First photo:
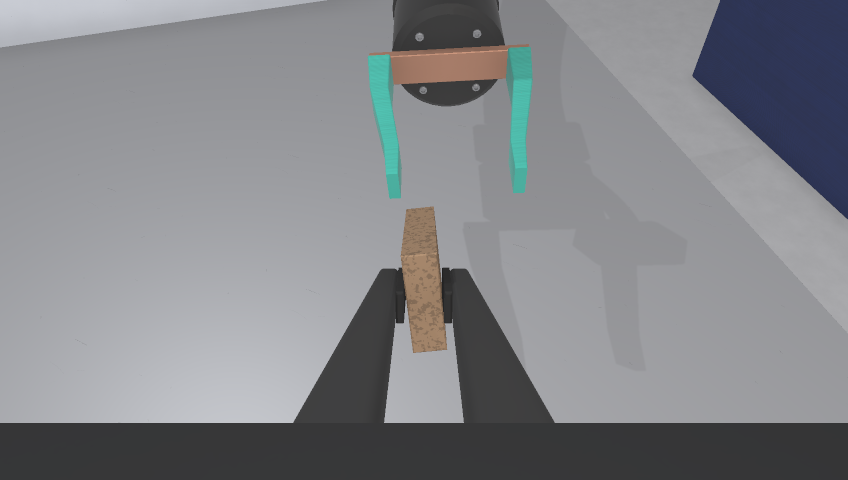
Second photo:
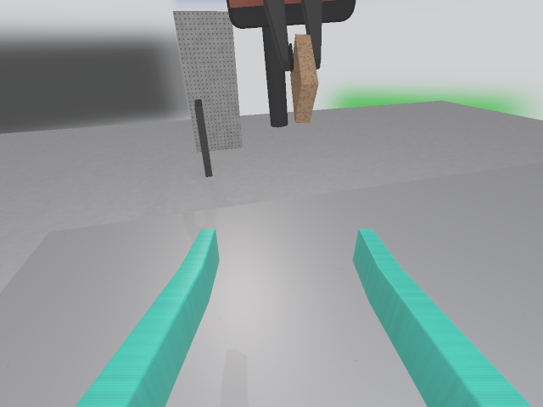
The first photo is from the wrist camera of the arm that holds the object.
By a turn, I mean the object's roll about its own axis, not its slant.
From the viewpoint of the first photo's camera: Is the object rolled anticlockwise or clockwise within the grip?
anticlockwise
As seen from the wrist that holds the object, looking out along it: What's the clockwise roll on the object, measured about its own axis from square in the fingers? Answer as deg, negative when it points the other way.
-6
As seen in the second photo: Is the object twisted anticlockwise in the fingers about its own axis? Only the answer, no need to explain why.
no
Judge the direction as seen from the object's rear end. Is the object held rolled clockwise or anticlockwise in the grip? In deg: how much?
6° anticlockwise
